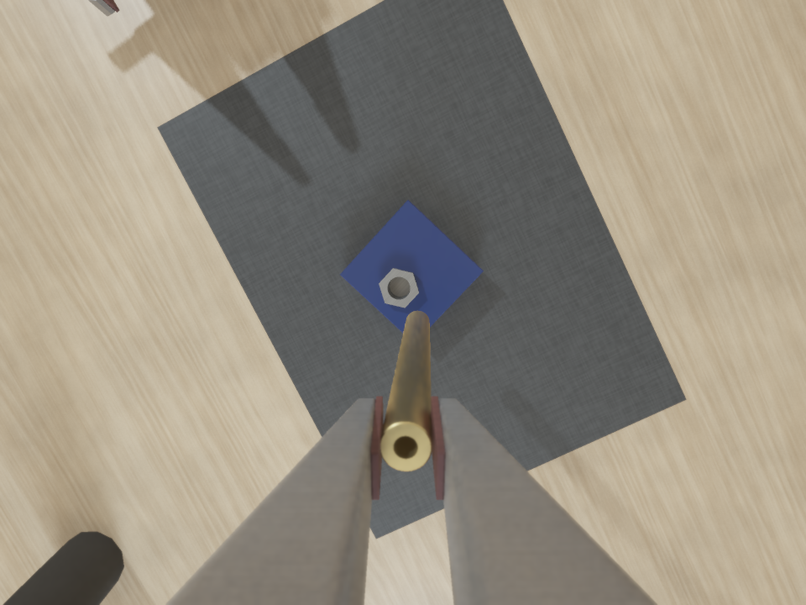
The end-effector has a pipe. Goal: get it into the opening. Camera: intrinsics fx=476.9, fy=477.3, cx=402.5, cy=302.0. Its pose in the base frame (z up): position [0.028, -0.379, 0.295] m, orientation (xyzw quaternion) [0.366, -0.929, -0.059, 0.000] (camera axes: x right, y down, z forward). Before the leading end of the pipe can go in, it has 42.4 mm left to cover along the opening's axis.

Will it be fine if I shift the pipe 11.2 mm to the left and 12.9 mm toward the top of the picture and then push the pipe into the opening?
No. Tilt the pipe's back end 3° toward the top of the picture, pivoting on its tip. Then make that move, and slide it straight in.
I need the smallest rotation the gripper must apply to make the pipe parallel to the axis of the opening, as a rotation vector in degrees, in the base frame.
[3, 2, 0]
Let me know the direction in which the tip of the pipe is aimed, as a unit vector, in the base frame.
[0.03, -0.05, -1.00]
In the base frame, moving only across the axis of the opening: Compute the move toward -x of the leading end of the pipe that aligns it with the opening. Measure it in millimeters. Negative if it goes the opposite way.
-17.0
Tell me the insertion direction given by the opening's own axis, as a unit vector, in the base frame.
[0.00, 0.00, -1.00]
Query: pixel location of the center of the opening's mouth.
[398, 288]
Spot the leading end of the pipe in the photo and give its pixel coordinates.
[417, 322]
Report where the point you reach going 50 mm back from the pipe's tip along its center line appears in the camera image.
[415, 350]
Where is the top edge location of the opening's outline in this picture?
[398, 276]
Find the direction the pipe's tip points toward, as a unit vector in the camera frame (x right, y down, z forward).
[0.05, -0.17, 0.98]
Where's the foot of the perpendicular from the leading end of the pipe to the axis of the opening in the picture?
[394, 295]
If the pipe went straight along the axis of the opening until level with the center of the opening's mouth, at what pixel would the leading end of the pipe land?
[418, 311]
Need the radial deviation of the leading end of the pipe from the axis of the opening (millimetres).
17.1 mm
